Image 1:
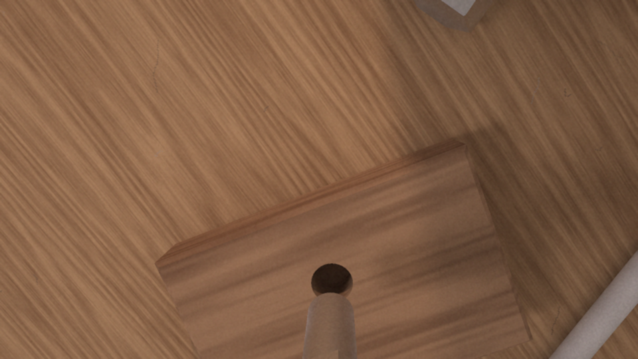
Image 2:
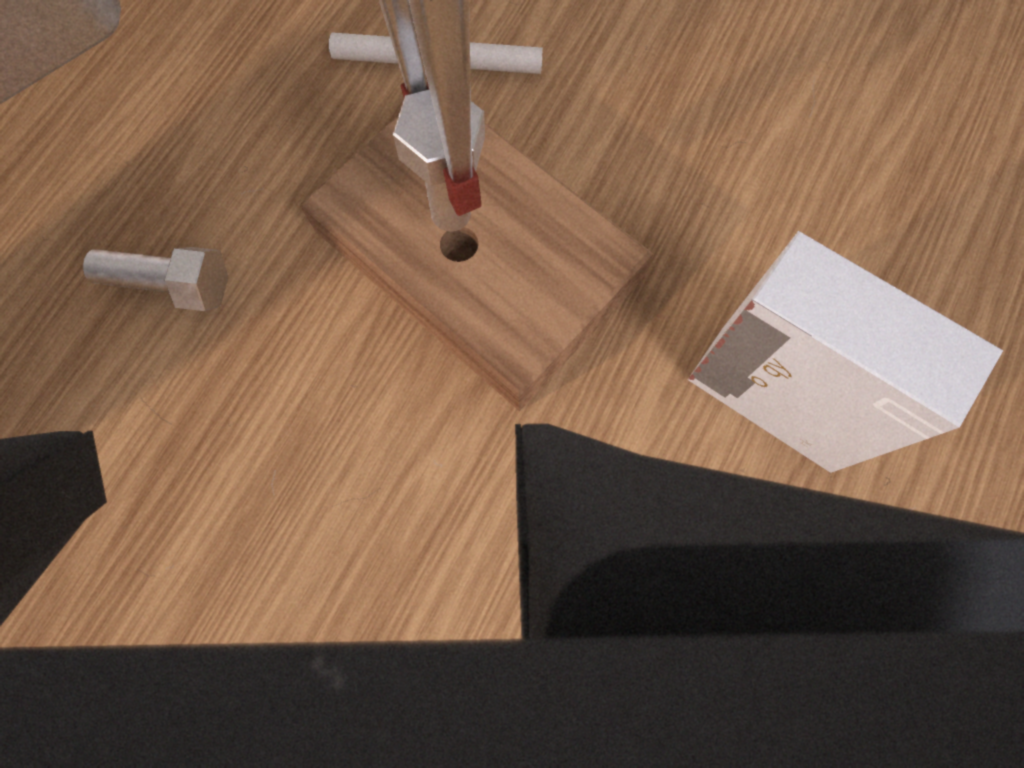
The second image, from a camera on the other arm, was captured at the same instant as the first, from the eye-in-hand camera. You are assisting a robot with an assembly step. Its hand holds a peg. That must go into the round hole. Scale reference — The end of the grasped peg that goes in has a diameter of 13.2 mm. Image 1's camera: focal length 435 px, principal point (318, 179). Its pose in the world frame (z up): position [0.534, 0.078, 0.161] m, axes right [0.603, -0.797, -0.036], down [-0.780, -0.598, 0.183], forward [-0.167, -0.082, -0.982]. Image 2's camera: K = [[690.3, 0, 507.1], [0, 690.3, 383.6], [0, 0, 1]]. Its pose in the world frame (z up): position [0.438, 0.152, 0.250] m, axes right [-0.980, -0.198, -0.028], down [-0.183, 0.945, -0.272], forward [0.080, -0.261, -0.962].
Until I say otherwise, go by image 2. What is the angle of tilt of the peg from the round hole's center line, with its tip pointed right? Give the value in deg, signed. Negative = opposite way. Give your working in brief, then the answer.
Tip at (451, 215)
30 mm back along its center line: (444, 162)
If it were straight, that would be at (440, 163)
The difference has a component of 3.9 px right
At about 3.41 px/mm, that's 3.9 / 3.41 = 1.1 mm
Its back end leans asin(1.1 / 30) = 2° that way, so its tip points left
=> -2
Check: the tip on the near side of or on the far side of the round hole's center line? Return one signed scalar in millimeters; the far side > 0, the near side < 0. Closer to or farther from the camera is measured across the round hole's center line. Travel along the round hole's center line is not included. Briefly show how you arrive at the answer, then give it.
Image 2: tip at (451, 215), round hole at (459, 244)
Image 1: tip at (330, 311), round hole at (332, 283)
Let g be the gap along the axis, d the offset away from image 2's camera, and s the offset to the right in image 2
s ≈ -0.7 mm
In image 2 it looks 9.6 mm out along the axis: 0.47 g + 0.88 d = 9.6
In image 1 it looks -0.2 mm across the axis (right is positive): 0.97 d - 0.23 s = -0.2
Solving: g = 21.1 mm, d = -0.4 mm
=> -0.4
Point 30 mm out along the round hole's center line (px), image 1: (331, 329)
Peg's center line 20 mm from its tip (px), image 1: (329, 353)
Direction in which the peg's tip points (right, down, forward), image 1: [0.04, -0.22, 0.97]
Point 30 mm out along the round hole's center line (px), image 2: (450, 200)
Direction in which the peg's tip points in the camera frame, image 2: [-0.01, 0.29, 0.96]
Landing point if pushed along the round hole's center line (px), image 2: (457, 245)
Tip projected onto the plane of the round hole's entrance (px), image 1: (331, 281)
